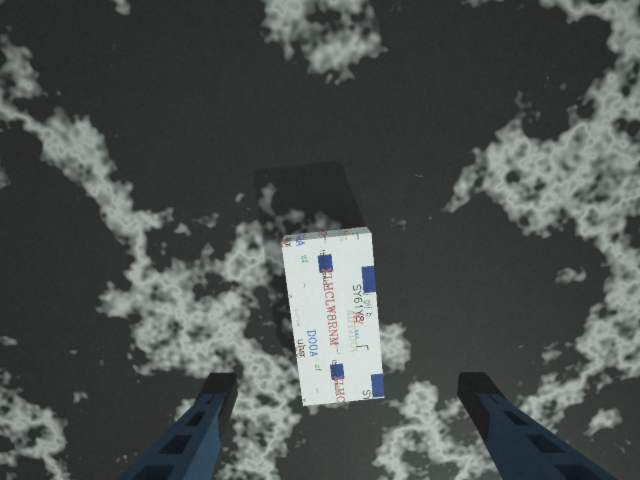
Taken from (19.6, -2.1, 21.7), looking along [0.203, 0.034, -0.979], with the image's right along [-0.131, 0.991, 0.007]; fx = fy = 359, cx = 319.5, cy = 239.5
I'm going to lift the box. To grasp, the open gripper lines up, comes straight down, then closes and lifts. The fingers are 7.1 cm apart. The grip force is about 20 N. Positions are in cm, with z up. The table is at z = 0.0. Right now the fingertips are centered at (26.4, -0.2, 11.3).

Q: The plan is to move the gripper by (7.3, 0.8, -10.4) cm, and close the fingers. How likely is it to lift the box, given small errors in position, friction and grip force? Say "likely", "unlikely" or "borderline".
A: borderline
